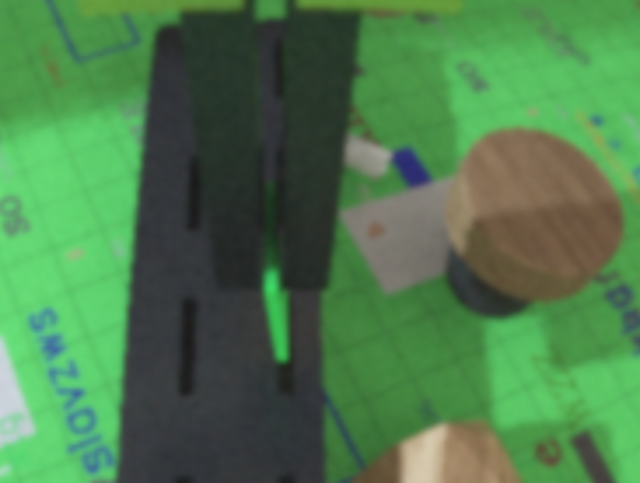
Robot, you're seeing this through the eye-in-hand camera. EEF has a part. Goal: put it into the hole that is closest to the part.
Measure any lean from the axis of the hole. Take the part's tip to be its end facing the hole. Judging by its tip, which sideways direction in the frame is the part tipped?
Right
